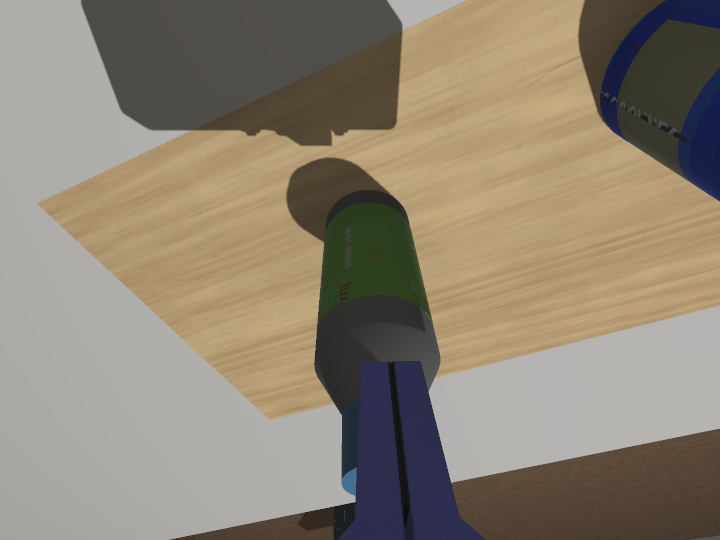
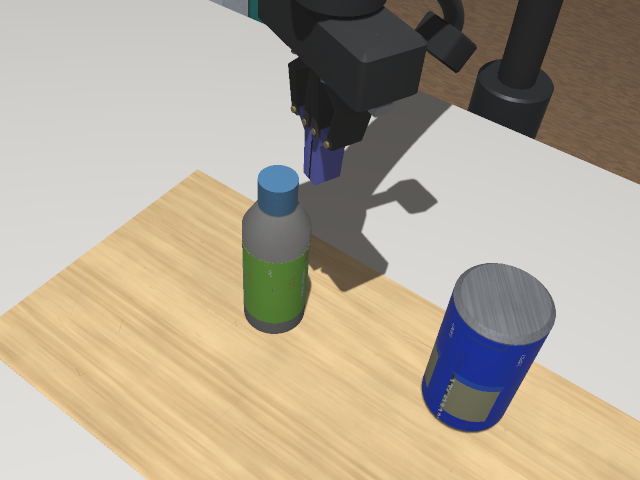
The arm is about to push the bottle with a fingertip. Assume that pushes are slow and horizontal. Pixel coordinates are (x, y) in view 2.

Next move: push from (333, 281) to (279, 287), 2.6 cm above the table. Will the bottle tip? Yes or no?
No
